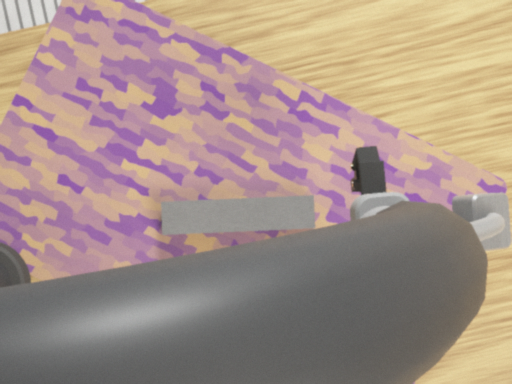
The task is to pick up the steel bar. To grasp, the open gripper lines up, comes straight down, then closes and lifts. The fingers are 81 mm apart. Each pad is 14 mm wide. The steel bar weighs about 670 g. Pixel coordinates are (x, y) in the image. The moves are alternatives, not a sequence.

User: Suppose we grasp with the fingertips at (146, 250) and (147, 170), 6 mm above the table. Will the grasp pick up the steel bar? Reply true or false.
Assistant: false

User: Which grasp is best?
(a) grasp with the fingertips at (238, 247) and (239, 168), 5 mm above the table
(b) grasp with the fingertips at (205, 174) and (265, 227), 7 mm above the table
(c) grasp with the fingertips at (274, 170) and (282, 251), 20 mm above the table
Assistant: (a)

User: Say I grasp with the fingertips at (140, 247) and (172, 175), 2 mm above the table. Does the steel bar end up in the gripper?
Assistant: No

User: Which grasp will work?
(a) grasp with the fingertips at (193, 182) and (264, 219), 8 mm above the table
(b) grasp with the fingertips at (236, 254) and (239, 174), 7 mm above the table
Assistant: (b)

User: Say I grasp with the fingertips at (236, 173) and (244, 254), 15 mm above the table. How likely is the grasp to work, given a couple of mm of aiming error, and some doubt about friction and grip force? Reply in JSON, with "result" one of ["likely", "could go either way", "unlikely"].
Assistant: {"result": "could go either way"}

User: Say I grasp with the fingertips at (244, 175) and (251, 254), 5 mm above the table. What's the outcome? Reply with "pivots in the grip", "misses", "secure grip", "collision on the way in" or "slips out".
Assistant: secure grip

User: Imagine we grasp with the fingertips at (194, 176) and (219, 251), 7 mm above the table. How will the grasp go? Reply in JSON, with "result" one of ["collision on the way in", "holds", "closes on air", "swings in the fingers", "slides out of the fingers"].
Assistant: {"result": "swings in the fingers"}
